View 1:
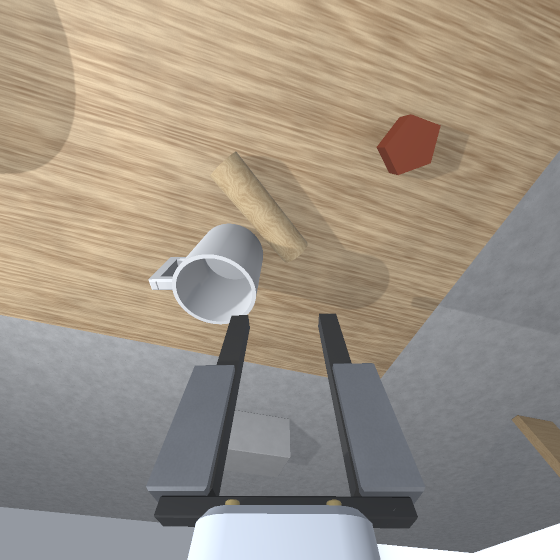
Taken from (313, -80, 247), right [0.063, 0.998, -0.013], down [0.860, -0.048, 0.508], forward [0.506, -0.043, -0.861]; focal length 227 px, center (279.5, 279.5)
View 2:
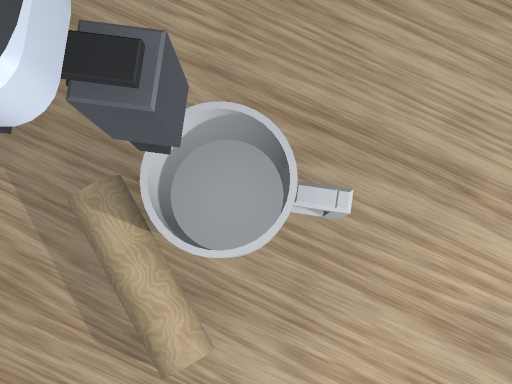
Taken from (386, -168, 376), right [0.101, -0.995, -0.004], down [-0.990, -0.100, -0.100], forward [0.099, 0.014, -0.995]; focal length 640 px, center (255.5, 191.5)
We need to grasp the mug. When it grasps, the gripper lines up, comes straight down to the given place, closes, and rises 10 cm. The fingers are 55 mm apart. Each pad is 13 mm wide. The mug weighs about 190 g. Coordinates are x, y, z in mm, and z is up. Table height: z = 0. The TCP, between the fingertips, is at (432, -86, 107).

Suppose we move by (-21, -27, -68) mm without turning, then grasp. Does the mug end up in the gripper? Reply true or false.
true

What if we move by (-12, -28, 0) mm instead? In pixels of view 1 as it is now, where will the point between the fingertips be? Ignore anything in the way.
(247, 309)

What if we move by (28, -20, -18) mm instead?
(264, 331)

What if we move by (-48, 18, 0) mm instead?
(305, 264)

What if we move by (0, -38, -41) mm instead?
(244, 293)

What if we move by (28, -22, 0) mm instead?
(259, 345)

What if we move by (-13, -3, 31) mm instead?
(278, 335)

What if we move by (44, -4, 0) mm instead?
(281, 357)

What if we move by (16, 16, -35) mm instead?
(300, 307)
